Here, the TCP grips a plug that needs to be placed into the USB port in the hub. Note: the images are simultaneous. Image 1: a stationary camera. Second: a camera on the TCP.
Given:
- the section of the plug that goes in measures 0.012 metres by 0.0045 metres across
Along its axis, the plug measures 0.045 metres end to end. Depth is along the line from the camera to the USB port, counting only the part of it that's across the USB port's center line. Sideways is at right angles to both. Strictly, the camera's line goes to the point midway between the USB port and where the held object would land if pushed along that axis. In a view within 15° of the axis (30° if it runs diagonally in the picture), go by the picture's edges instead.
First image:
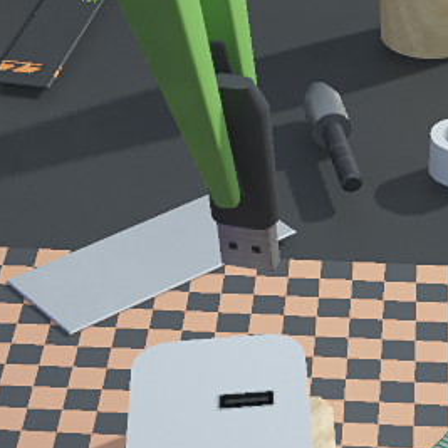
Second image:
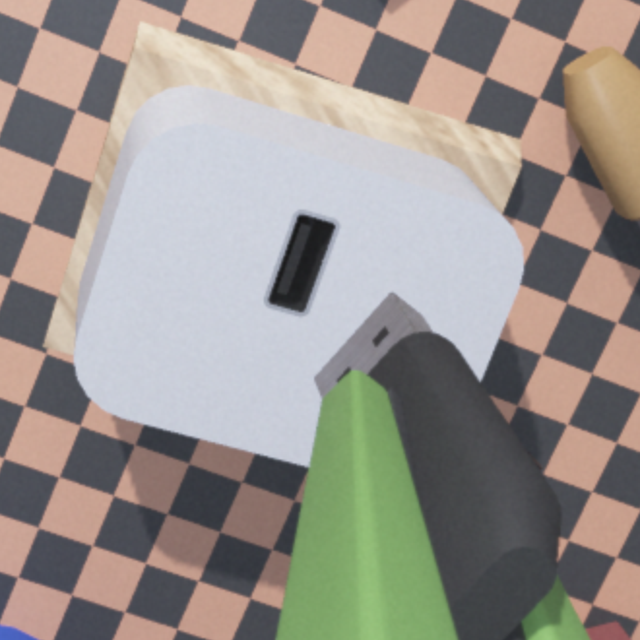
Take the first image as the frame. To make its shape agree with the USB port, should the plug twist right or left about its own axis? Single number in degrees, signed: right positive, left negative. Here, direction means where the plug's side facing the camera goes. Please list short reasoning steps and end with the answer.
Across its tip, its midline runs from [225, 258] to [276, 267]
Matched to the USB port, that would run from [223, 265] to [278, 260]
So it's rolled about 22° left
Answer: 22
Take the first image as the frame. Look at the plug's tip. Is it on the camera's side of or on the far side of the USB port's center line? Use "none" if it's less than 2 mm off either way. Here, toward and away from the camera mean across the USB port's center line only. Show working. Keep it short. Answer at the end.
The first image: tip at [250, 263], USB port at [246, 400]
The second image: tip at [367, 346], USB port at [301, 263]
Let g be the gap along the axis, d the offset away from the first image's camera, and s the offset to the right in the first image
s ≈ 4.6 mm
In the first image it looks 29.1 mm out along the axis: 0.78 g + 0.62 d = 29.1
In the second image it looks 10.2 mm out along the axis: 0.35 g - 0.54 d - 0.76 s = 10.2
Solving: g = 37.9 mm, d = -0.8 mm
Answer: none
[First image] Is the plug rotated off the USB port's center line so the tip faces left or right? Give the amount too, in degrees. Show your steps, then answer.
Tip at [250, 263]
30 mm back along its center line: [237, 146]
If it were straight, that would be at [237, 143]
The difference has a component of 0.0 px left
At about 4.87 px/mm, that's 0.0 / 4.87 = 0.0 mm
Its rear end leans asin(0.0 / 30) = 0° that way
Answer: 0 degrees
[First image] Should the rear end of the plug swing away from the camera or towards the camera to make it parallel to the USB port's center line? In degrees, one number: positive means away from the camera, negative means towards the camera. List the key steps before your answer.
If it were straight, the plug would be seen about 55° from end-on
It's seen about 54° from end-on
Its rear end leans 55 - 54 = 1° towards the camera, so its tip points away from the camera
Answer: 1
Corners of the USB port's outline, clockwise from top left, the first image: [218, 395], [273, 390], [273, 404], [218, 409]
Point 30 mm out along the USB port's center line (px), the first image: [233, 293]
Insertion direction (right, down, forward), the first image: [0.08, 0.79, 0.61]
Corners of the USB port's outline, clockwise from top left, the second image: [298, 212], [336, 223], [304, 313], [266, 302]
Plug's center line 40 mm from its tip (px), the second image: [477, 559]
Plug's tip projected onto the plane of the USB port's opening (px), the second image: [316, 231]
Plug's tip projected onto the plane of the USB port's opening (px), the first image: [266, 399]
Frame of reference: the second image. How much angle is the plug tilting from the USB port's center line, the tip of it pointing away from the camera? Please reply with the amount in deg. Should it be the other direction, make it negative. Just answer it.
-1
